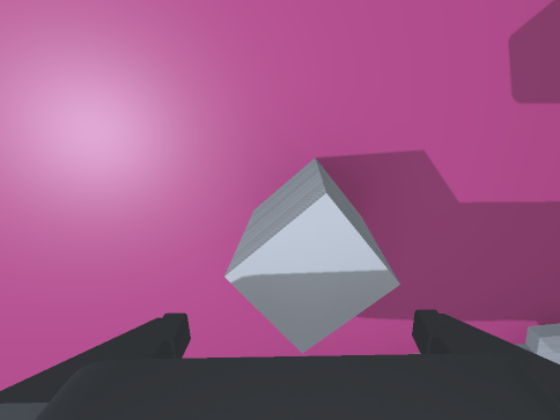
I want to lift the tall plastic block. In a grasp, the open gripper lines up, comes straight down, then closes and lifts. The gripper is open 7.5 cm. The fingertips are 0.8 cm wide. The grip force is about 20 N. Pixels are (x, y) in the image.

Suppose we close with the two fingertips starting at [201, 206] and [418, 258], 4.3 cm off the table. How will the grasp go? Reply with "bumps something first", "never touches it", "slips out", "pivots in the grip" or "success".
success
